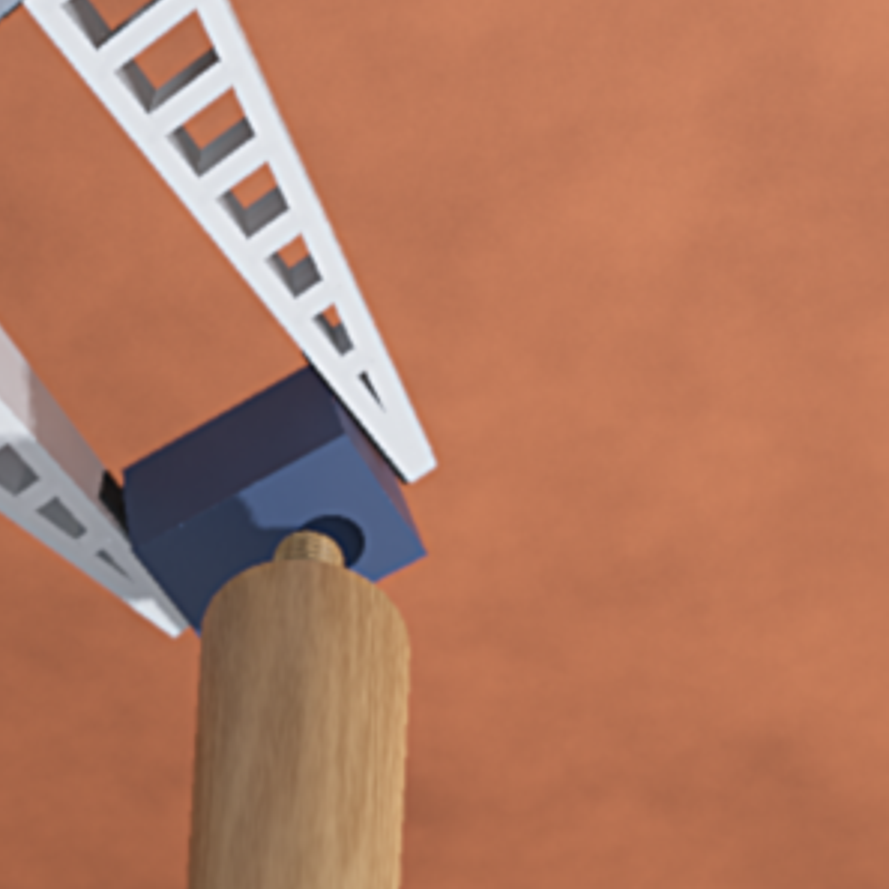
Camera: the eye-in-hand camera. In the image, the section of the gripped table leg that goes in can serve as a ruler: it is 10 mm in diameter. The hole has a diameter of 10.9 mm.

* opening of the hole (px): [327, 545]
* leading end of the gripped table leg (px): [308, 558]
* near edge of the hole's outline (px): [319, 516]
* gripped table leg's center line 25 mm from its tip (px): [302, 670]
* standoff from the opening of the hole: 1.1 mm
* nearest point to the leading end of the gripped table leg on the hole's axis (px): [329, 550]
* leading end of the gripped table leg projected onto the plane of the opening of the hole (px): [307, 554]
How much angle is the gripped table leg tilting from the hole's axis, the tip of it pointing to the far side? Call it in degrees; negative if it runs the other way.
5.1
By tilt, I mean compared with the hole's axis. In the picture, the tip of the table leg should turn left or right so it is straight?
left
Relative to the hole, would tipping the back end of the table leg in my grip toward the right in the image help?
Yes
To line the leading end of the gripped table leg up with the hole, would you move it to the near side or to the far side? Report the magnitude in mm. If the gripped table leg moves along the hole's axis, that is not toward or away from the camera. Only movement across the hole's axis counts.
0.5 mm to the near side
